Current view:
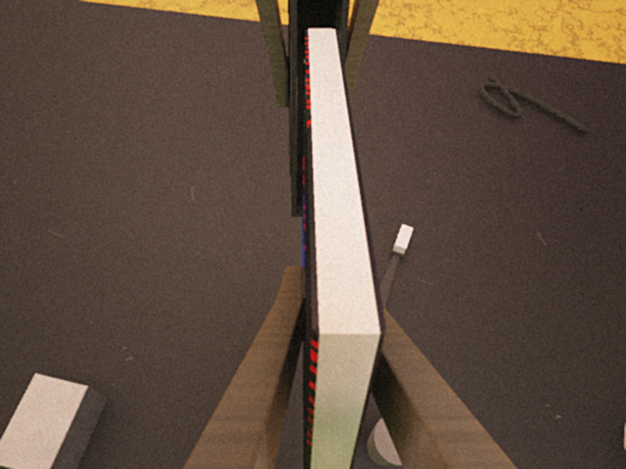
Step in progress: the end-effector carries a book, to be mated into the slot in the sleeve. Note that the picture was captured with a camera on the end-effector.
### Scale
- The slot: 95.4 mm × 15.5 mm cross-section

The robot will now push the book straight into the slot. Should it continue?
Yes. It's lined up and straight, so push it straight in.
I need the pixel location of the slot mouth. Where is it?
(315, 125)
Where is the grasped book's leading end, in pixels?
(316, 152)
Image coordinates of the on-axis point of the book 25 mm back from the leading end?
(318, 194)
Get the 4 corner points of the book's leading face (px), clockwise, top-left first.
(307, 30), (335, 30), (323, 237), (303, 236)
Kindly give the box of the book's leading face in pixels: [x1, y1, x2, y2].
[303, 30, 335, 237]
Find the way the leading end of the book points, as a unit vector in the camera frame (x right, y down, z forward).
[-0.02, -0.69, 0.72]
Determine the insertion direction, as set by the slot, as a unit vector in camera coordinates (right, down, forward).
[-0.02, -0.69, 0.72]
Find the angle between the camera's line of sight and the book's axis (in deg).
34
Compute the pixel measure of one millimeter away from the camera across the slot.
2.2
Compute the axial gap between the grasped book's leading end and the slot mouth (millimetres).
19.1
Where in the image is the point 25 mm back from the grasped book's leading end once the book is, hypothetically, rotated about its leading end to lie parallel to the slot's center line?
(318, 194)
